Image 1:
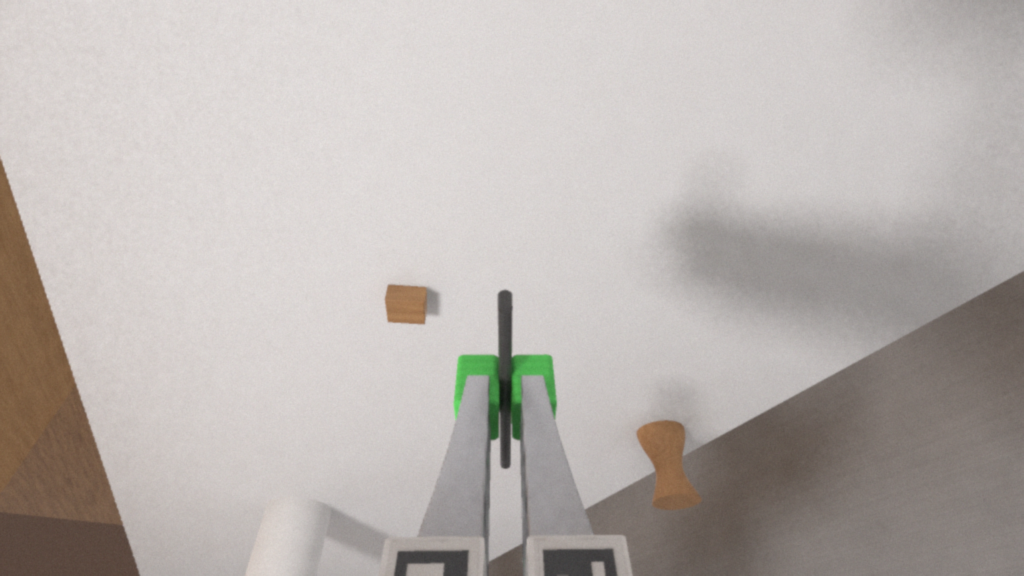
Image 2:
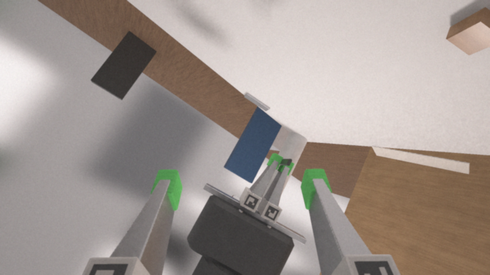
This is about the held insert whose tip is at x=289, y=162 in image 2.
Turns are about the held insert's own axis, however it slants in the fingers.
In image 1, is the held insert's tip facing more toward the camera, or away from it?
Away
